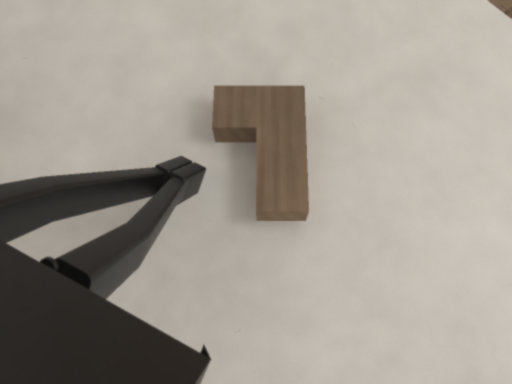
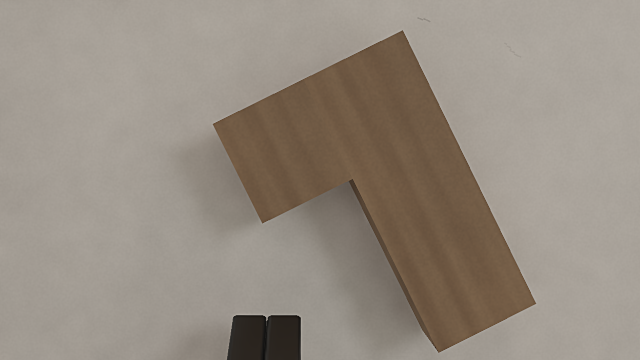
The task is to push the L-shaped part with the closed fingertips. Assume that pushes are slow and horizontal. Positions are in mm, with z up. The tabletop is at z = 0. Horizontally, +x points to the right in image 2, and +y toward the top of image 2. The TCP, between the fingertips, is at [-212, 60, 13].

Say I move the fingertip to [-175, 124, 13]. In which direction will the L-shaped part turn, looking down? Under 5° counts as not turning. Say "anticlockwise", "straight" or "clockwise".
clockwise

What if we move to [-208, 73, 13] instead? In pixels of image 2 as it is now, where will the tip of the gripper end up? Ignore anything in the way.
[283, 283]
